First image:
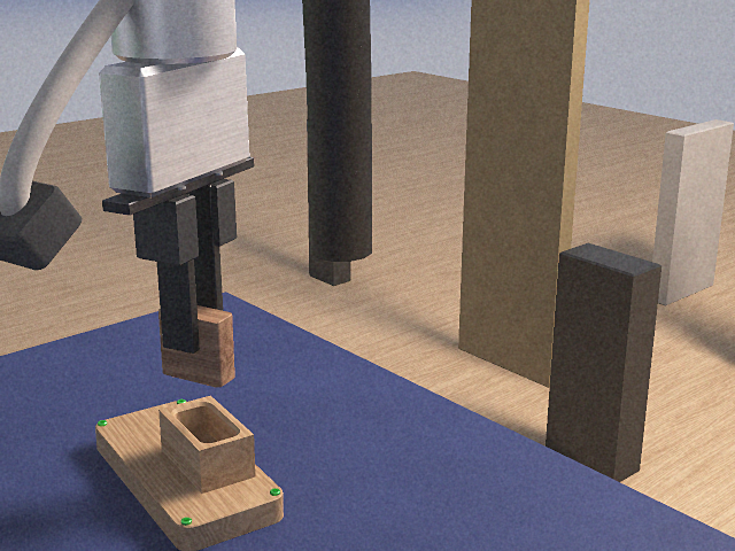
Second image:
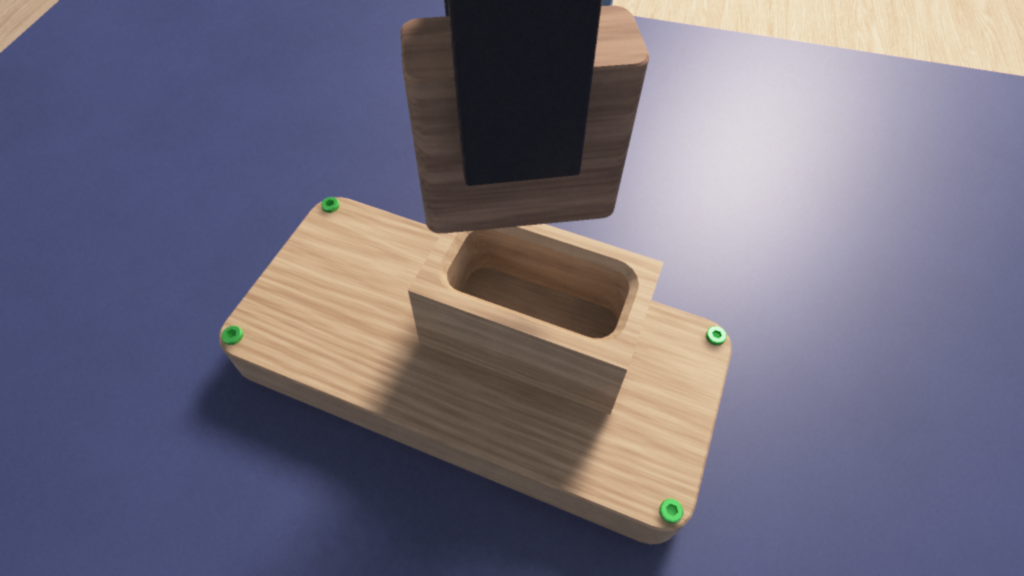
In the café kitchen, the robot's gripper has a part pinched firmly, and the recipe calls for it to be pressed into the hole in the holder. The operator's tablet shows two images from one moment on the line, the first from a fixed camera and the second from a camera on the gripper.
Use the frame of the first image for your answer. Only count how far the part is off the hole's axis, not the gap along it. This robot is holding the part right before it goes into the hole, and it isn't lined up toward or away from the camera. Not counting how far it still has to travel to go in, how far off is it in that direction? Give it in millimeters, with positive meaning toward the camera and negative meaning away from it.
-6 mm
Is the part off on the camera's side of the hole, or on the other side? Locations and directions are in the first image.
the other side
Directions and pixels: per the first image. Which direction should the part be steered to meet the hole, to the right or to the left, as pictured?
It should be steered to the right.
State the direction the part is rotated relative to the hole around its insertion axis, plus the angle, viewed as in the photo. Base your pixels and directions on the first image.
counterclockwise, 30°
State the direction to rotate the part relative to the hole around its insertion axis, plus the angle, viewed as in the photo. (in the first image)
clockwise, 30°
